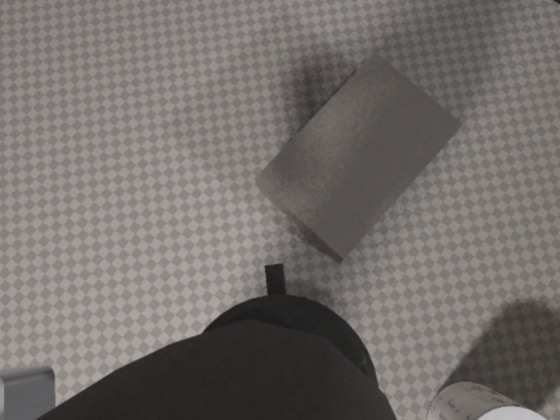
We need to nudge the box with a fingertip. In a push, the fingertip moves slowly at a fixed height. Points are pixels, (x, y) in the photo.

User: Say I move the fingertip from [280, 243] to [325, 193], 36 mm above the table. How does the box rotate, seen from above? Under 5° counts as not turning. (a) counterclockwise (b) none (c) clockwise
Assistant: b
